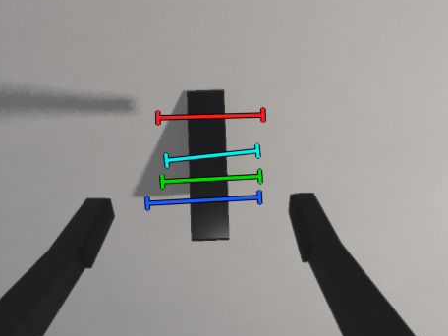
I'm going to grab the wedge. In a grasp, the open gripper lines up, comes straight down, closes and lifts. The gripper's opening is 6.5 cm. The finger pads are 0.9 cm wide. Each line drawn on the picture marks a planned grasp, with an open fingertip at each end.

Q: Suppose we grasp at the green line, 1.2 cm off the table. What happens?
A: It's held firmly, and lifts cleanly.
